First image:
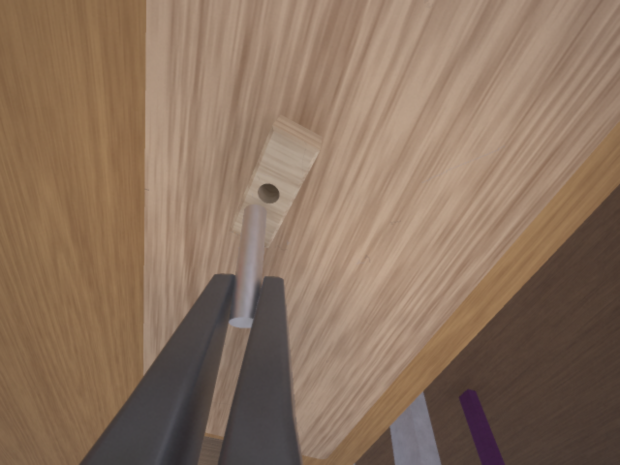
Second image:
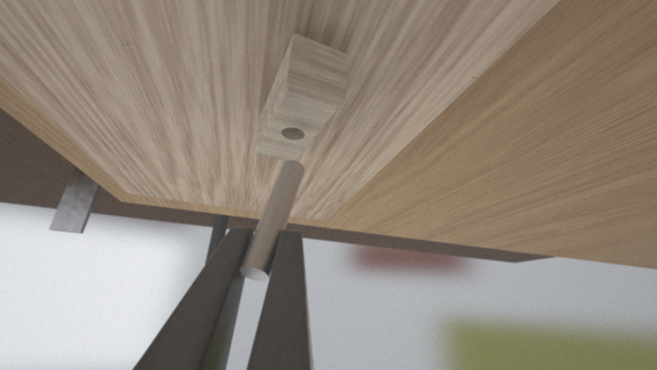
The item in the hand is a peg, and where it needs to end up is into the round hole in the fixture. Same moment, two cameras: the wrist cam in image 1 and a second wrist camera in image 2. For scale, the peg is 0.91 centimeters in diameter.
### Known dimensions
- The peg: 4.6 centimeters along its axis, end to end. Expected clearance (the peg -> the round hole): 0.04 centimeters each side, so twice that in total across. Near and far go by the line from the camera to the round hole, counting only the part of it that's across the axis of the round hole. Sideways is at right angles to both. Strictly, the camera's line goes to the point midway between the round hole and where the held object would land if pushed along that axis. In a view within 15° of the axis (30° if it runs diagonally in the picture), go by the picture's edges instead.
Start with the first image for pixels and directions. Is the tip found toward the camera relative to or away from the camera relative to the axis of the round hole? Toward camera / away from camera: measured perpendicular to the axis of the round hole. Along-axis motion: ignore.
Away

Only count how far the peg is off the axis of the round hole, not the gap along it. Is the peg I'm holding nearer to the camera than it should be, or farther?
It's farther than it should be.

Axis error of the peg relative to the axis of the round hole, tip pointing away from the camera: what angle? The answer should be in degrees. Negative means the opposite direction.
-15

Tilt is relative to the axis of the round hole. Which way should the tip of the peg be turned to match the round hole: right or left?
Right

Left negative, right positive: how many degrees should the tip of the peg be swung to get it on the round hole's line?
14°

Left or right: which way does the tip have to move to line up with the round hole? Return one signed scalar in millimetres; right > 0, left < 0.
1.7

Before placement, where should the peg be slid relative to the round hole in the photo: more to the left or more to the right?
It should be slid more to the right.
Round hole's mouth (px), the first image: (268, 193)
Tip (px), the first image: (255, 212)
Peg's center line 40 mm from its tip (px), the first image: (245, 305)
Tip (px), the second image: (293, 168)
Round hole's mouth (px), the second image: (293, 134)
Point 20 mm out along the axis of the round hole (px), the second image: (287, 177)
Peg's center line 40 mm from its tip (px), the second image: (260, 257)
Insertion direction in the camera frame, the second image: [0.07, -0.92, 0.37]
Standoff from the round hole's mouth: 16.2 mm
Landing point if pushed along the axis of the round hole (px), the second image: (298, 133)
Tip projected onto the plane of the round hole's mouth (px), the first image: (263, 194)
